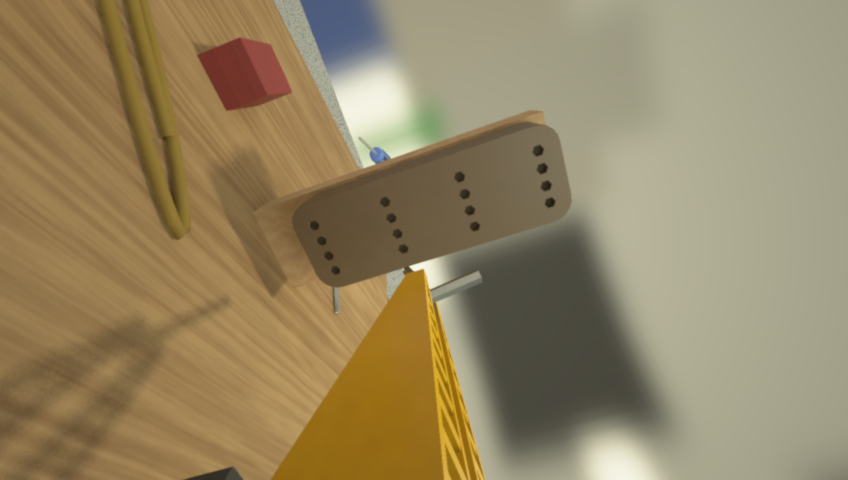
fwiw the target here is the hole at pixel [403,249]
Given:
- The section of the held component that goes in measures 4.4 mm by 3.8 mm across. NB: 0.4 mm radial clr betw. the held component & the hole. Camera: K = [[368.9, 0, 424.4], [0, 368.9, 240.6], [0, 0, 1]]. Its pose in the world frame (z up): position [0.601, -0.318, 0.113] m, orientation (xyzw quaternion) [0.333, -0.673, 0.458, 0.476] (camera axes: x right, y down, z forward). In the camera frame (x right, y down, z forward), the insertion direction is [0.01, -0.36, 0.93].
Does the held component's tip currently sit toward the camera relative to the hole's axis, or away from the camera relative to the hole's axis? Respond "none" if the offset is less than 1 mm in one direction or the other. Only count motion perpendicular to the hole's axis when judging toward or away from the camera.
Toward
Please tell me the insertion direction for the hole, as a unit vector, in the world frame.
[0.00, -1.00, 0.00]
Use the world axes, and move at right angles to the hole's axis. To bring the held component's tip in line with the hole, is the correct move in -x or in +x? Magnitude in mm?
0 mm
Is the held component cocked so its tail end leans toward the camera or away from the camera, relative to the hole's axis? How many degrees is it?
Hard to tell from this view: somewhere between 31.0° toward and 0.0°. I'd look again from closer, or from another side.
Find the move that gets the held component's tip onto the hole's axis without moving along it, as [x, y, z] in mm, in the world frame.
[0.0, 0.0, -4.0]
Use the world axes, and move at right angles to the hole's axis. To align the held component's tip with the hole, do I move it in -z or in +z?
-z
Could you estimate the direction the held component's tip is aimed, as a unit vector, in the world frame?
[-0.19, -0.94, -0.27]
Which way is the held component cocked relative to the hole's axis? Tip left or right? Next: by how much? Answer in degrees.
Unclear from this view: probably between 31.0° left and 2.0° left. I'd look again from closer, or from another side.
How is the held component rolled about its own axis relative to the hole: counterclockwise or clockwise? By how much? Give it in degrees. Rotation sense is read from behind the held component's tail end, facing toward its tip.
Unclear from this view: probably between 25.0° clockwise and 4.0° counterclockwise. A closer look or another angle would help.
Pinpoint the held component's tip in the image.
(407, 270)
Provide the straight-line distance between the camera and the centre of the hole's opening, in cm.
18.7 cm
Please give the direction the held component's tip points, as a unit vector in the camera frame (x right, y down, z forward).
[-0.18, -0.09, 0.98]
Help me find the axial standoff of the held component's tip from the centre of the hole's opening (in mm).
28 mm
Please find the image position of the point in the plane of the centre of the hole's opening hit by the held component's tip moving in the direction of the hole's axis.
(410, 246)
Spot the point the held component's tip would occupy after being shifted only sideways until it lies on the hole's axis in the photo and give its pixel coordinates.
(398, 273)
